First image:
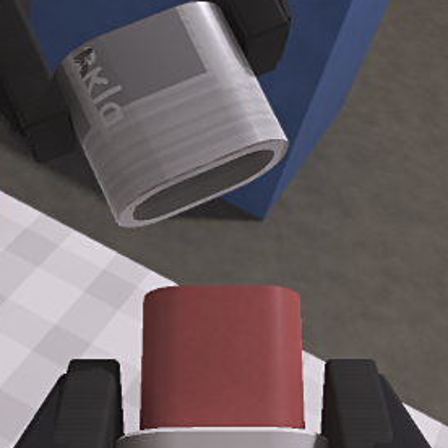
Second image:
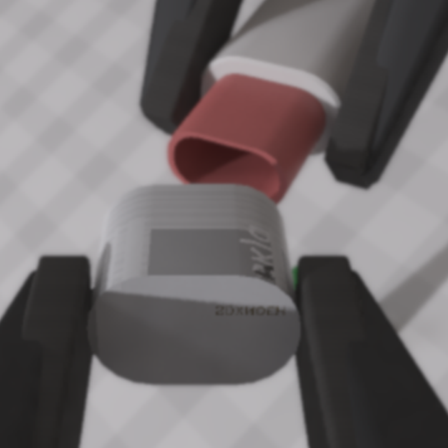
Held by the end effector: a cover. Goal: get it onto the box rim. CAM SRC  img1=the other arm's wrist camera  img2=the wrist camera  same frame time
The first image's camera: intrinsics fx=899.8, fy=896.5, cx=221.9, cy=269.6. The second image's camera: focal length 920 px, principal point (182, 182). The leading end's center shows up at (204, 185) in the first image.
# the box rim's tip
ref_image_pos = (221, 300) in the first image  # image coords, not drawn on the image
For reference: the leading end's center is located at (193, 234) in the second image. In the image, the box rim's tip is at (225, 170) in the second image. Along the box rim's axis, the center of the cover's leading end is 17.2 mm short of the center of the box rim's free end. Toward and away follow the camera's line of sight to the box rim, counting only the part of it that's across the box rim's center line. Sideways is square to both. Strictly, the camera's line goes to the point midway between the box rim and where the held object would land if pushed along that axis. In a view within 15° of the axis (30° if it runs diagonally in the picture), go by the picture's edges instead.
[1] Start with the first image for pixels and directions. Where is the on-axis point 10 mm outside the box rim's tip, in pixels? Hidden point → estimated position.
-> (221, 234)

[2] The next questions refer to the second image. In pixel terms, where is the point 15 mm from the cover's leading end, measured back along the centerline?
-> (193, 295)

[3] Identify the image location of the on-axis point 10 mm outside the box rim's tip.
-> (199, 206)

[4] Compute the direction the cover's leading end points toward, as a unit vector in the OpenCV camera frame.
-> [0.01, -0.49, 0.87]

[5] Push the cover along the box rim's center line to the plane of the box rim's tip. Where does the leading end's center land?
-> (238, 169)

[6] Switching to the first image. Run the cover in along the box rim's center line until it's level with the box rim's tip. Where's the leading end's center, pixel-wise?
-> (203, 298)

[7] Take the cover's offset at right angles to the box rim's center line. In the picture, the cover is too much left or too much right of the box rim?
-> Too much left

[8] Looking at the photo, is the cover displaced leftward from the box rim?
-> Yes

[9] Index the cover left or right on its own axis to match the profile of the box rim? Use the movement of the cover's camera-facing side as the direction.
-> Left

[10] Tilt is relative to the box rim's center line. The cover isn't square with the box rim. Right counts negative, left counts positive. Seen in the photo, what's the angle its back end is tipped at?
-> 24.8°

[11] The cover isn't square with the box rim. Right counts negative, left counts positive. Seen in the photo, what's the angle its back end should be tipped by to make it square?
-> -24.8°

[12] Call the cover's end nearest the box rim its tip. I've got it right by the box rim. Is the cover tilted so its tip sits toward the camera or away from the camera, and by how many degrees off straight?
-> Tip away from the camera, 10.5°

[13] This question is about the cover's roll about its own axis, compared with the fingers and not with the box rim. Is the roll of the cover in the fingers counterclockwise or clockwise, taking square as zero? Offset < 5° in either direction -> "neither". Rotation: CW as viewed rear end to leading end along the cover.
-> neither

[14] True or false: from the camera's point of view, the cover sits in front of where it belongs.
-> True

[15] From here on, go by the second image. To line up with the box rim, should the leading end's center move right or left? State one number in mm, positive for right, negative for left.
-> -1.7

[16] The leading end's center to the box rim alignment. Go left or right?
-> Left

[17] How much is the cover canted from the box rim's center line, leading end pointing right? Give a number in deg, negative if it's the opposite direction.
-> -17.7

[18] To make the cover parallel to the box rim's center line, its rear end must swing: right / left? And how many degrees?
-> 17.7° left
